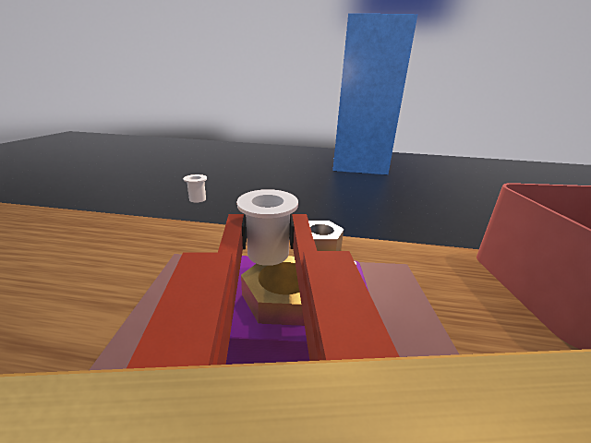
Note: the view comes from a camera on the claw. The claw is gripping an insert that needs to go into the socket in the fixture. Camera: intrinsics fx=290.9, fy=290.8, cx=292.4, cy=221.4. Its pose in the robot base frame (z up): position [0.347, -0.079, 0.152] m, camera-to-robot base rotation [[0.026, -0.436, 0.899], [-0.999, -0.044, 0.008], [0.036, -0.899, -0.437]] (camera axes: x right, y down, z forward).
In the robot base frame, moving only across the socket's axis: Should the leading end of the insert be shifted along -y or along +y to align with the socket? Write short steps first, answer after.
Move right ≈ 8.9 mm, along [0.07, -1.00, 0.00]
Move farther from the camera ≈ -16.4 mm, along [1.00, 0.07, 0.00]
y: 8.9 × -1.0 + -16.4 × 0.07 = -10.0 mm
Answer: -y

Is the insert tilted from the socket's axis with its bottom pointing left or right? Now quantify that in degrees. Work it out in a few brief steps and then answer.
Bottom at (268, 253)
30 mm back along its center line: (267, 202)
If it were straight, that would be at (268, 201)
The difference has a component of 0.4 px left
At about 2.03 px/mm, that's 0.4 / 2.03 = 0.2 mm
Its upper end leans asin(0.2 / 30) = 0° that way
Answer: 0 degrees

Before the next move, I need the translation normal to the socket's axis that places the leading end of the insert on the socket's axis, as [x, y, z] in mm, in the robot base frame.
[-15.8, -10.0, 0.0]

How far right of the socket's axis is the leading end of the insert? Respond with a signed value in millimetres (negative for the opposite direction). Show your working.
Bottom at (268, 253), socket at (285, 276)
Gap along the axis ≈ 3.4 mm
Pushed straight in, it lands at (268, 258)
Its miss has a component of 17.1 px left
Scale that way ≈ 1.93 px/mm
Offset = 17.1 / 1.93 = 8.9 mm
Answer: -8.9

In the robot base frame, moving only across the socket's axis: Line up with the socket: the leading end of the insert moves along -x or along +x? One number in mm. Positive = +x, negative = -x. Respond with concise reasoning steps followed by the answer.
Move right ≈ 8.9 mm, along [0.07, -1.00, 0.00]
Move farther from the camera ≈ -16.4 mm, along [1.00, 0.07, 0.00]
x: 8.9 × 0.07 + -16.4 × 1.0 = -15.8 mm
Answer: -15.8

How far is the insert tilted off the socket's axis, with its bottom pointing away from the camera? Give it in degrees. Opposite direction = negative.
2

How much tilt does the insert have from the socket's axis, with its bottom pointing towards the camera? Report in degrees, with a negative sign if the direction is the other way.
-2

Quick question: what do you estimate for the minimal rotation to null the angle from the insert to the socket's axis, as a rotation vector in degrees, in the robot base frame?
[0, 2, 0]

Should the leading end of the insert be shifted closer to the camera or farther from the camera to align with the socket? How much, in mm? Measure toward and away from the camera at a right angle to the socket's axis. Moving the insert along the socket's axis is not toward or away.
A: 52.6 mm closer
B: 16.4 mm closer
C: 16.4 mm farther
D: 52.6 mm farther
B
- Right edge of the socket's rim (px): (312, 277)
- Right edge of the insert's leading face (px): (288, 253)
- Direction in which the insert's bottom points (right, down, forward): [-0.03, 0.88, 0.47]
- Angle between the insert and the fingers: 88 degrees
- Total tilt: 2 degrees
